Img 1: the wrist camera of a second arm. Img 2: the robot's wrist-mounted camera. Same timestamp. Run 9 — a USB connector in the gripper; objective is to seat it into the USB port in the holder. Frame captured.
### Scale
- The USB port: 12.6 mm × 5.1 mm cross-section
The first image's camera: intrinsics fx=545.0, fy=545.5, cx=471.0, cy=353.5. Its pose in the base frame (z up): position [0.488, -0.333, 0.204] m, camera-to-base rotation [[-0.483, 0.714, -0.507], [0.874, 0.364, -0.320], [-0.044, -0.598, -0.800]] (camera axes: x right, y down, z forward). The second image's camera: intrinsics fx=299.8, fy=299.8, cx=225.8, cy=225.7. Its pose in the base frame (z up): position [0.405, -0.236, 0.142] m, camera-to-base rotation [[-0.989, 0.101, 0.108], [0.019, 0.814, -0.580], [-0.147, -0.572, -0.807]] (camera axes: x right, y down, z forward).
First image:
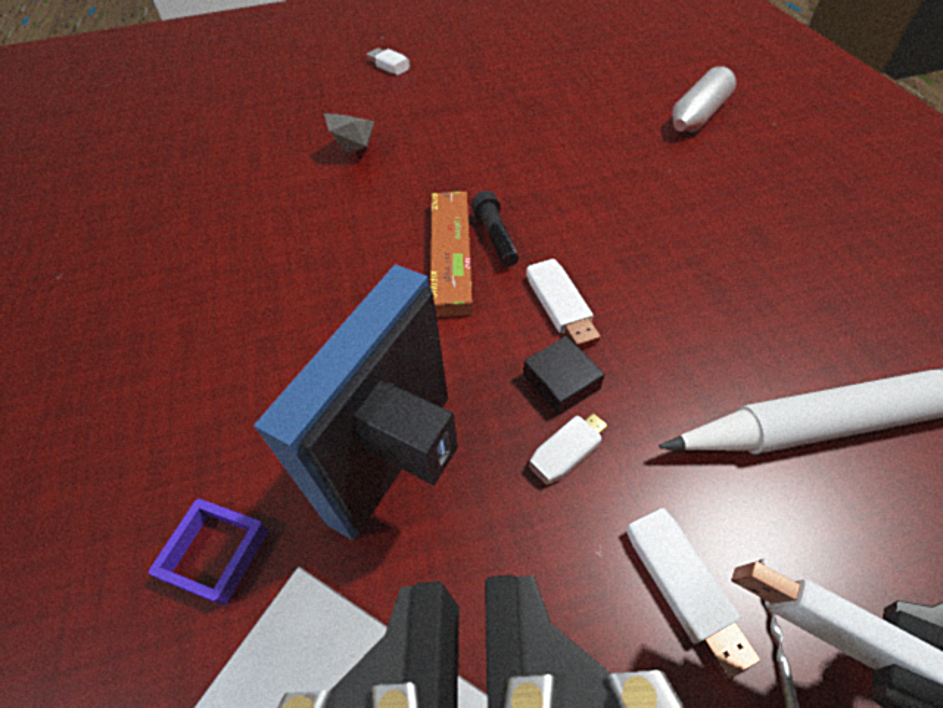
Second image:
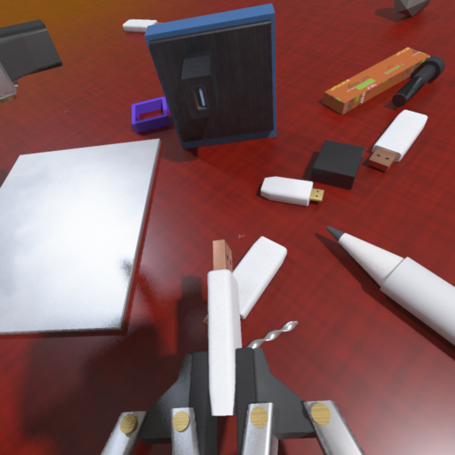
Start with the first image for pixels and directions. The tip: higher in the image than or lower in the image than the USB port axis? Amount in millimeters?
higher, 6.1 mm
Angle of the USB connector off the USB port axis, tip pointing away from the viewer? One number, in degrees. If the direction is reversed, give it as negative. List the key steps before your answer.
If it were straight, the USB connector would be seen about 103° from end-on
It's seen about 110° from end-on
Its tail end leans 110 - 103 = 7° away from the viewer, so its tip points toward the viewer
=> -7
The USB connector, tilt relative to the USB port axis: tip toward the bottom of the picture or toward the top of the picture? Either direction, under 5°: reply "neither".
neither
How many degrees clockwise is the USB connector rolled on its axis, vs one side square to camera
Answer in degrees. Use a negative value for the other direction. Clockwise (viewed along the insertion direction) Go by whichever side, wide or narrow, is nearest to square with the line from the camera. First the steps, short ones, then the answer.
Across its tip, its midline runs from [740, 578] to [744, 563]
Square to the camera, that would run from [738, 578] to [745, 563]
So it's rolled about 20° clockwise
=> 20
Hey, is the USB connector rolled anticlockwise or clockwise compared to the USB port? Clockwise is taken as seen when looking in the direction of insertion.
anticlockwise
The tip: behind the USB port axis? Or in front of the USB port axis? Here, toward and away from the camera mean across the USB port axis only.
behind
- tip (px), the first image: [742, 571]
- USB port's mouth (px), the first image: [443, 450]
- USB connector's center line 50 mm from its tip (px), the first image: [934, 675]
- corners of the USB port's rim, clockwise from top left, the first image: [445, 433], [449, 453], [440, 466], [436, 447]
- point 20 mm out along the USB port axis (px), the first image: [502, 479]
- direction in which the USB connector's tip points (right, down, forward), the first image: [-0.87, -0.45, 0.20]
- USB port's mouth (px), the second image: [200, 98]
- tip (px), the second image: [222, 246]
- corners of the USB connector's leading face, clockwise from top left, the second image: [212, 240], [224, 238], [231, 251], [220, 252]
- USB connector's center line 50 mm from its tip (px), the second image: [228, 400]
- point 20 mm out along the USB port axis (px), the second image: [199, 121]
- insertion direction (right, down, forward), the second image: [-0.02, -0.81, 0.58]
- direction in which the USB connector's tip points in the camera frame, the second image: [-0.04, -0.89, 0.45]
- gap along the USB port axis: 88.1 mm
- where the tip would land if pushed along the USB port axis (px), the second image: [220, 107]
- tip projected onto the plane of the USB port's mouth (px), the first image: [460, 436]
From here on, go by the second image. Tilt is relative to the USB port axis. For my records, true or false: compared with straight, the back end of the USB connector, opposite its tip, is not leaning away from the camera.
False
